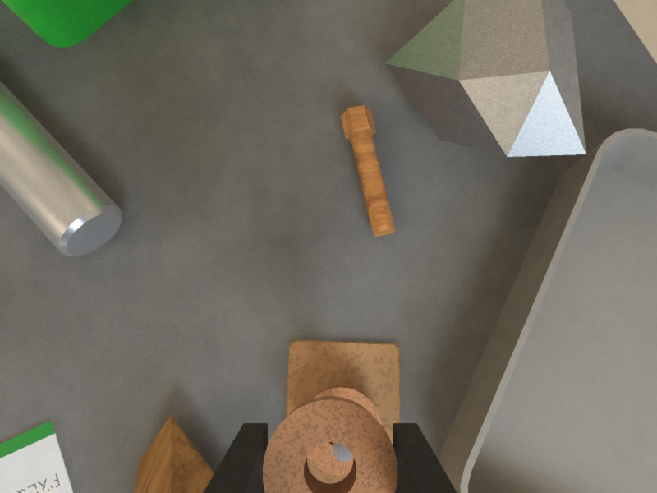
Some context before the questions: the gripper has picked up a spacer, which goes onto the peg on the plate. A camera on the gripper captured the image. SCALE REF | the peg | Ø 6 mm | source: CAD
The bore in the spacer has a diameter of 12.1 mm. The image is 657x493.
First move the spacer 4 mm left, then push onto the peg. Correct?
Not yet. That move goes the wrong way. Shift the spacer 4 mm right. Then guide it straight on.
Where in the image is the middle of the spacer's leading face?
[330, 458]
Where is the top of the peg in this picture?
[343, 450]
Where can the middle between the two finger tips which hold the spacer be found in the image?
[330, 457]
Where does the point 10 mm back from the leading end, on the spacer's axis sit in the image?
[330, 465]
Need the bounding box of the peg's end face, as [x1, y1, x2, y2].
[333, 439, 354, 462]
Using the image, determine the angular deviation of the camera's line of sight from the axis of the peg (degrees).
9°
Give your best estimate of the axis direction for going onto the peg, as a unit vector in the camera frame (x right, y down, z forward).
[0.00, 0.24, 0.97]
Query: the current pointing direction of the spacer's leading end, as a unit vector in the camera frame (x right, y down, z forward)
[0.00, 0.25, 0.97]
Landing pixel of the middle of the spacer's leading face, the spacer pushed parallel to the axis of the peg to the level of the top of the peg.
[330, 448]
